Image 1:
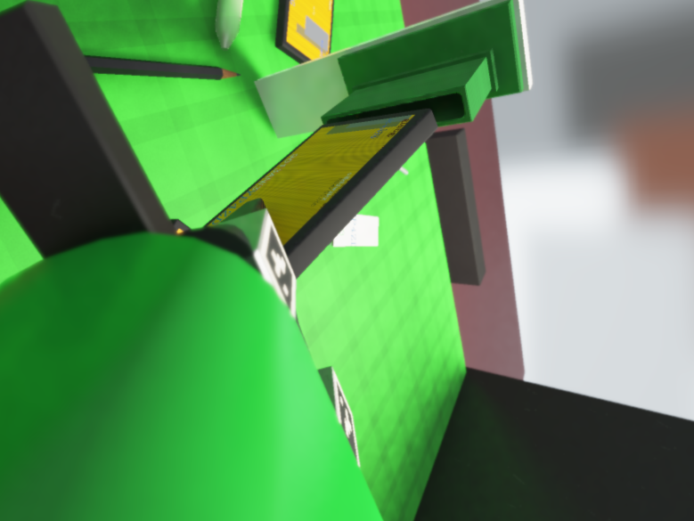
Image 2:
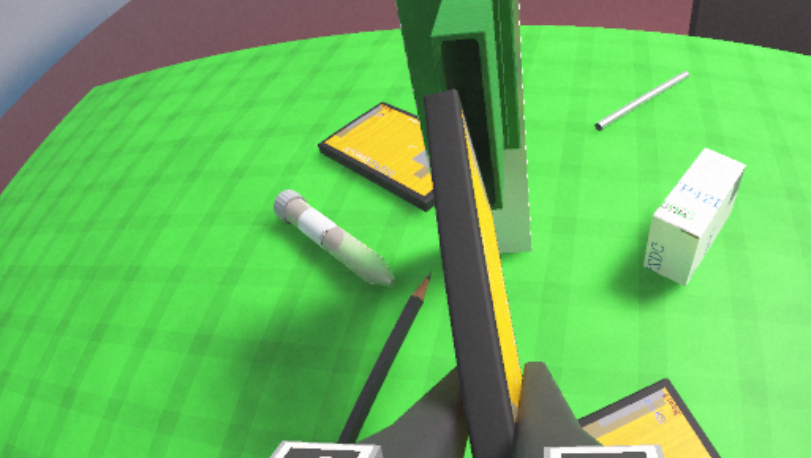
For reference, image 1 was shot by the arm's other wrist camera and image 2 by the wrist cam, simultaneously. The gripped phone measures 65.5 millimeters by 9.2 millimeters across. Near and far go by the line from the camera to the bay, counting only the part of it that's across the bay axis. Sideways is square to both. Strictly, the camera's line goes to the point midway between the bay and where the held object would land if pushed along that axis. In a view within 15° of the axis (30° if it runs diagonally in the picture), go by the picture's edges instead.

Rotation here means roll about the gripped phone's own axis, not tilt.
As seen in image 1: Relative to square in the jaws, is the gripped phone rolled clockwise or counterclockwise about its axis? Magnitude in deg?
Counterclockwise, 2 degrees

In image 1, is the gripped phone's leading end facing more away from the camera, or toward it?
Away

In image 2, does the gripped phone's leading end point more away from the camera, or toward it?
Away

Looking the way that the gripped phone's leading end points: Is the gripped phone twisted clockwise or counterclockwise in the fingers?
Counterclockwise

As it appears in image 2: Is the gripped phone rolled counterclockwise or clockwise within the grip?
Counterclockwise
